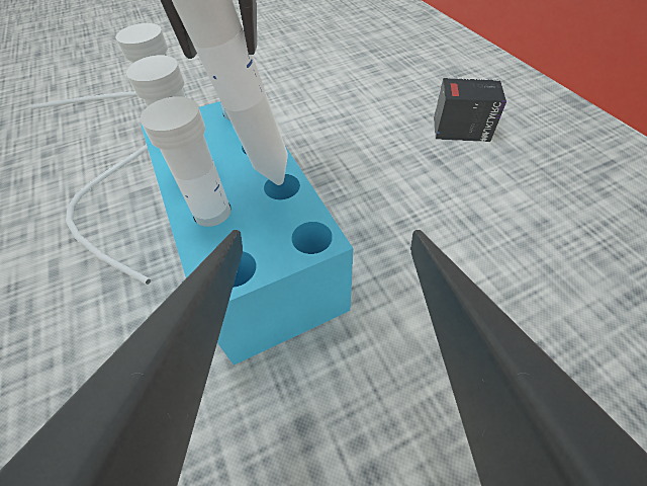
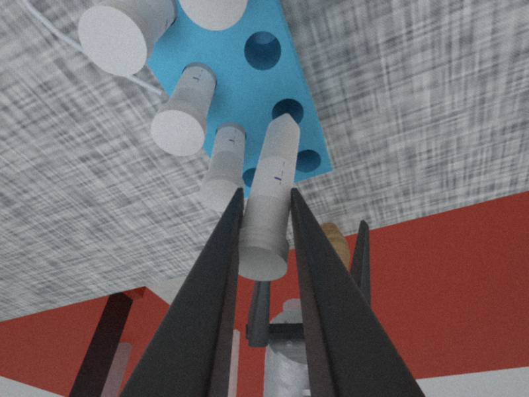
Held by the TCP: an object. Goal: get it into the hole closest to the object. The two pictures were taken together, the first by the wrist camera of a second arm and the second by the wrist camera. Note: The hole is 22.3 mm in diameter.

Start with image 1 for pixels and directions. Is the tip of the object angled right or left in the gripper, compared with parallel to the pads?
Right

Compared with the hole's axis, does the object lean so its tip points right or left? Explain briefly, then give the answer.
Tip at (279, 181)
50 mm back along its center line: (249, 111)
If it were straight, that would be at (265, 107)
The difference has a component of 16.3 px left
At about 2.05 px/mm, that's 16.3 / 2.05 = 8.0 mm
Its tail end leans asin(8.0 / 50) = 9° that way, so its tip points right
So: Right
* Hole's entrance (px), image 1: (281, 186)
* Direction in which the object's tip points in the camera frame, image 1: [0.19, 0.55, 0.81]
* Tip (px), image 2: (286, 116)
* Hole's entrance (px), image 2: (287, 113)
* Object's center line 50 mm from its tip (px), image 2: (277, 162)
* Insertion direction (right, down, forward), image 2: [0.00, -0.69, 0.73]
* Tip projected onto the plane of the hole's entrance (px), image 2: (286, 113)
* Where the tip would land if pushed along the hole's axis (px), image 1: (280, 186)

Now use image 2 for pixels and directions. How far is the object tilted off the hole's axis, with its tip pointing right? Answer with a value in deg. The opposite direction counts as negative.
9

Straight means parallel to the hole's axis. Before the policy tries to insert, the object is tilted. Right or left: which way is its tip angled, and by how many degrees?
Right, 9 degrees
